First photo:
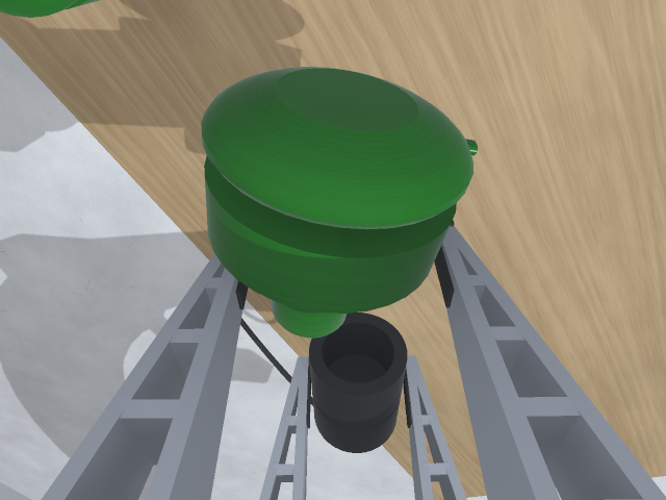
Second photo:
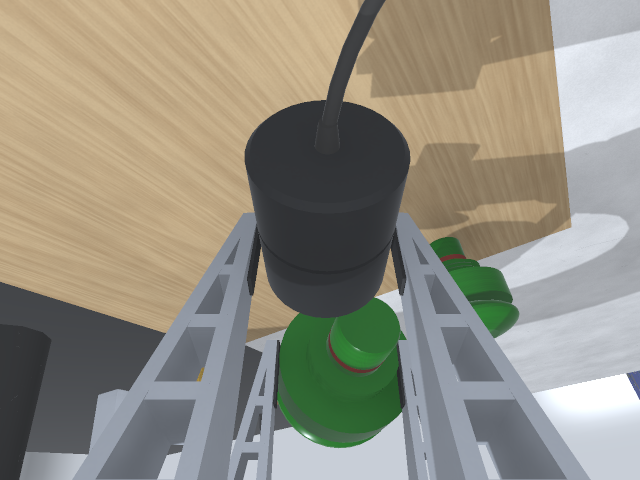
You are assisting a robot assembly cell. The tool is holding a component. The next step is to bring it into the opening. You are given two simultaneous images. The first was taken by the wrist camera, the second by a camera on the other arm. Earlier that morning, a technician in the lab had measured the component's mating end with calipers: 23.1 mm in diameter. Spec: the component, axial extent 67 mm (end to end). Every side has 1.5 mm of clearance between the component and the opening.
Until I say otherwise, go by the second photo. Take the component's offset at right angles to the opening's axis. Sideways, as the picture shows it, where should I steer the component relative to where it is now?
Further left

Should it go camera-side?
No.

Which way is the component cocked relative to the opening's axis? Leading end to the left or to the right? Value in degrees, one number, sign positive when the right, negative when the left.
9

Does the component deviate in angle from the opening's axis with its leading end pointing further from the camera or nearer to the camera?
further

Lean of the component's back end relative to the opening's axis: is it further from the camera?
no
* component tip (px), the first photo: (309, 308)
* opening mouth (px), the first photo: (357, 350)
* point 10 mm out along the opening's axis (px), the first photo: (358, 333)
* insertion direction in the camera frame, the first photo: [0.01, 0.75, 0.66]
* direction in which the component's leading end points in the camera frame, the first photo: [-0.15, 0.73, 0.66]
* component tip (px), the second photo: (369, 323)
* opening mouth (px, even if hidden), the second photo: (325, 264)
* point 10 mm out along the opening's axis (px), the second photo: (324, 281)
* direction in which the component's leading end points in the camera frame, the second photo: [0.17, -0.60, -0.78]
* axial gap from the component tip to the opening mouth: 2.9 cm
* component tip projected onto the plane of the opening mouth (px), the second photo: (379, 279)
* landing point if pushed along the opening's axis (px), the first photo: (313, 363)

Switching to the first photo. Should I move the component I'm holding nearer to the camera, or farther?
I should move it farther.

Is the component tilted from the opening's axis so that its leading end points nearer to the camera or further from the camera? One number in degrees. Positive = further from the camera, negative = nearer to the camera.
1
